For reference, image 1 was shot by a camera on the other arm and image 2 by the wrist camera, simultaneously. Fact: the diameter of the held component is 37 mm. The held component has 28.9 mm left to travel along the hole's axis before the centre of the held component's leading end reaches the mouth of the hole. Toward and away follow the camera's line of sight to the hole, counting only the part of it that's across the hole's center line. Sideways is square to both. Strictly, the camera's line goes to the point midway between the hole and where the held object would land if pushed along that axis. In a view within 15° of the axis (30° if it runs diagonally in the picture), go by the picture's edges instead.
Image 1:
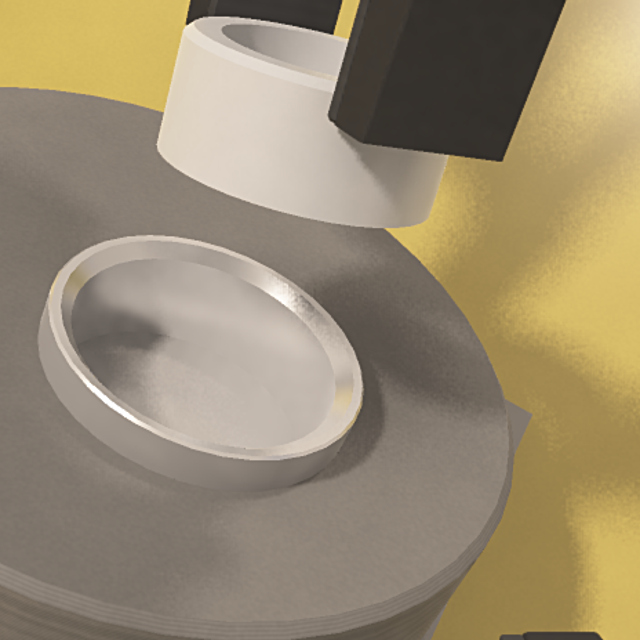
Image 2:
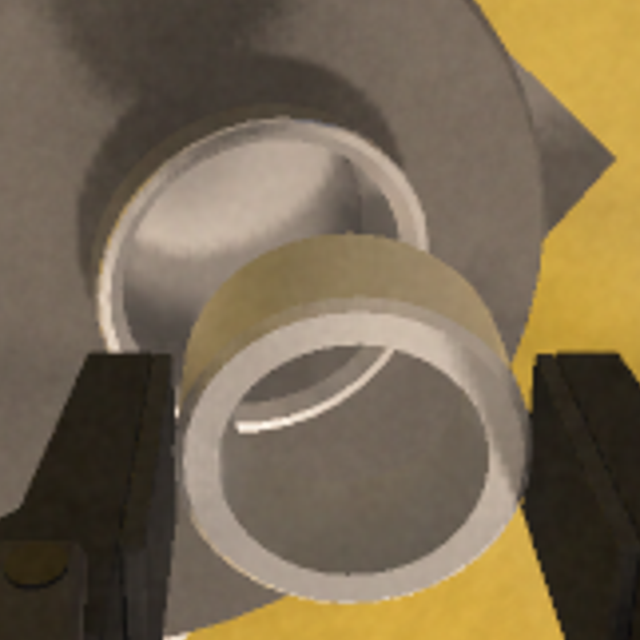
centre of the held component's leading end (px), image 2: [343, 380]
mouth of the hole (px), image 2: [270, 283]
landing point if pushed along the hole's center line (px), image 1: [221, 338]
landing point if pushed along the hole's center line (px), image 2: [271, 270]
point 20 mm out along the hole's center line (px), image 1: [257, 227]
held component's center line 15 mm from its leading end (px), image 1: [324, 63]

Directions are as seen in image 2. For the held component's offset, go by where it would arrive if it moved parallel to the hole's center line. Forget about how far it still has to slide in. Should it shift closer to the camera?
No

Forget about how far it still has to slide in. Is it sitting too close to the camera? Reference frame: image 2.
Yes
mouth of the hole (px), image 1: [209, 336]

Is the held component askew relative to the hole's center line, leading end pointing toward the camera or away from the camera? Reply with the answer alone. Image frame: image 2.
away

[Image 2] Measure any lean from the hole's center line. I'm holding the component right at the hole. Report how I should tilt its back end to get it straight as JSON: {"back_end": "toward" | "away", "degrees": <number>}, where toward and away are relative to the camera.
{"back_end": "away", "degrees": 9}
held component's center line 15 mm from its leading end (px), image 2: [352, 457]
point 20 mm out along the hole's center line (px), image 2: [317, 355]
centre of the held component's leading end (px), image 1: [293, 175]
